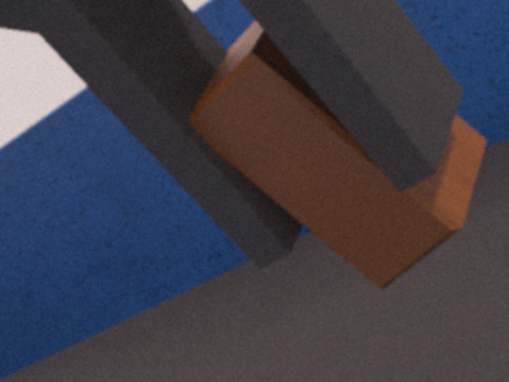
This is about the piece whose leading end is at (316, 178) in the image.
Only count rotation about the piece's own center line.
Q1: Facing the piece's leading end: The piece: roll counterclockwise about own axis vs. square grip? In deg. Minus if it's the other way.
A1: 11

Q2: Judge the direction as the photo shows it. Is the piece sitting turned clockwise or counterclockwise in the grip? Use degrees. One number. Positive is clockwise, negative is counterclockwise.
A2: -11

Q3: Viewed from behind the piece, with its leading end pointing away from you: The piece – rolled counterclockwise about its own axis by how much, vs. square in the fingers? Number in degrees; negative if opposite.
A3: -11
